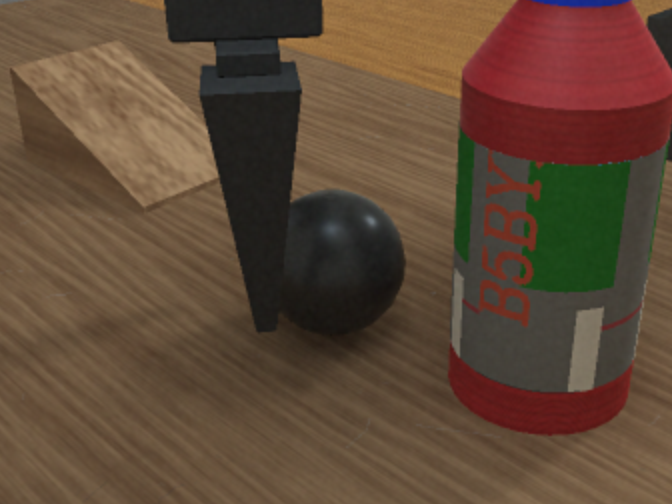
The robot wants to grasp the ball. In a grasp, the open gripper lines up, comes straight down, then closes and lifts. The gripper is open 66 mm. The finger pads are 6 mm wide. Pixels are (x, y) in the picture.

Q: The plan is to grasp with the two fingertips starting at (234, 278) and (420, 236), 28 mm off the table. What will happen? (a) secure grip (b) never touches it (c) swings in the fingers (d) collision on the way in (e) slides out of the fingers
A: a
